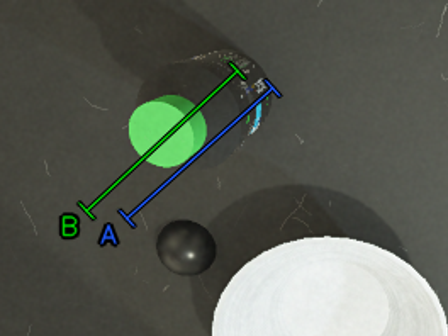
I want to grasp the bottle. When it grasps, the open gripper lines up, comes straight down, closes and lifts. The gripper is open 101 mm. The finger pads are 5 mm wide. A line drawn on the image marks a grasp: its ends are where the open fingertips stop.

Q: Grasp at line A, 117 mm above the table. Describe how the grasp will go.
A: It slips out as the fingers close.
